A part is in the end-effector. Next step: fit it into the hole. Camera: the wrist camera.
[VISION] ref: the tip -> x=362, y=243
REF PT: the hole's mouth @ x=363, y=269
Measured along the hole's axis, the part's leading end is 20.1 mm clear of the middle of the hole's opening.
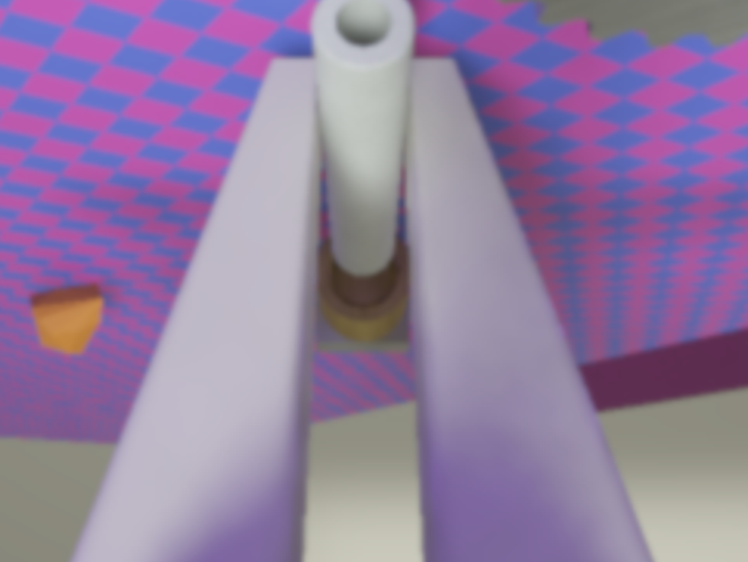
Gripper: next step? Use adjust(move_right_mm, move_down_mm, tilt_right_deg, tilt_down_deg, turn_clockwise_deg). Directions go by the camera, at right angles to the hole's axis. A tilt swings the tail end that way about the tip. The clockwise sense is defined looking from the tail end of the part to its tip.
adjust(0.1, -0.1, 0, 0, 0)
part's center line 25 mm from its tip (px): x=362, y=201
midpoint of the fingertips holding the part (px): x=363, y=81
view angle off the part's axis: 16.4°
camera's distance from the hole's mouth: 21.2 cm
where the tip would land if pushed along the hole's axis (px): x=362, y=269
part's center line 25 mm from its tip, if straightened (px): x=362, y=202
